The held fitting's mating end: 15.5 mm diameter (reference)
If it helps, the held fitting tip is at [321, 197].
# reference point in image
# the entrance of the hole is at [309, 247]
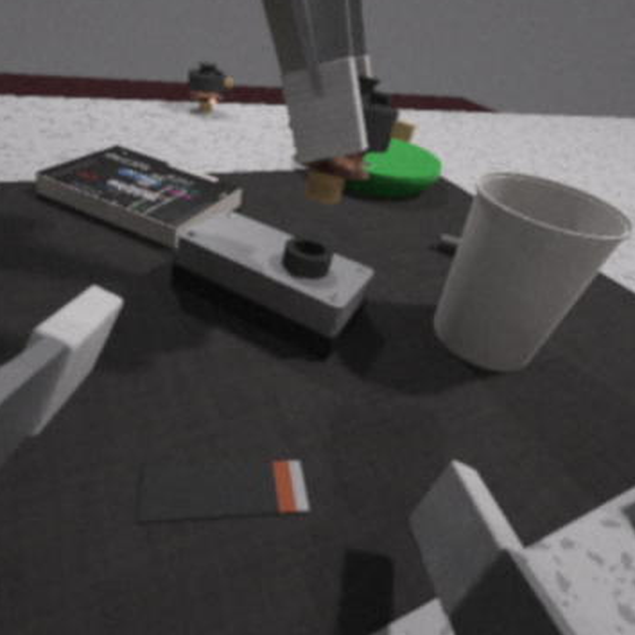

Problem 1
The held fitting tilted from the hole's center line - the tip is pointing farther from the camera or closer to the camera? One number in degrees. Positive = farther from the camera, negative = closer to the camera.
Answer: -3
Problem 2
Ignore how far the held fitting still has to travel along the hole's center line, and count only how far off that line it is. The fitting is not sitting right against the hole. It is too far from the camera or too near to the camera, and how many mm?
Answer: Too near to the camera, by 10.1 mm.
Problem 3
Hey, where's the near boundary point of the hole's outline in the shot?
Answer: [307, 255]
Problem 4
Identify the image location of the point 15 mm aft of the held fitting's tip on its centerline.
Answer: [330, 163]
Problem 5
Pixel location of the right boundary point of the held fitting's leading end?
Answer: [337, 201]
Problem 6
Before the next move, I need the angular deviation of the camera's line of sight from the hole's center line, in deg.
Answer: 64°
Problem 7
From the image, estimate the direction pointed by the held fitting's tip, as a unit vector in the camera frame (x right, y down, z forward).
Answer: [-0.22, 0.86, 0.46]
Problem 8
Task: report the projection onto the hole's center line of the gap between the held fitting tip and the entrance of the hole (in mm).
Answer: 29.9 mm
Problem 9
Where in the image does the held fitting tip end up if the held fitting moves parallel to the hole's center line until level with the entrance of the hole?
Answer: [306, 257]
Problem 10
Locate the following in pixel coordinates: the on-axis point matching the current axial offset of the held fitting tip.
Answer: [323, 189]
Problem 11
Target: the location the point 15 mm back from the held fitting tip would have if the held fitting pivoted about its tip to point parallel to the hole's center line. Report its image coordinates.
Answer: [329, 163]
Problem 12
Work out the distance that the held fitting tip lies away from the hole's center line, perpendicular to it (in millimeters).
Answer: 10.2 mm
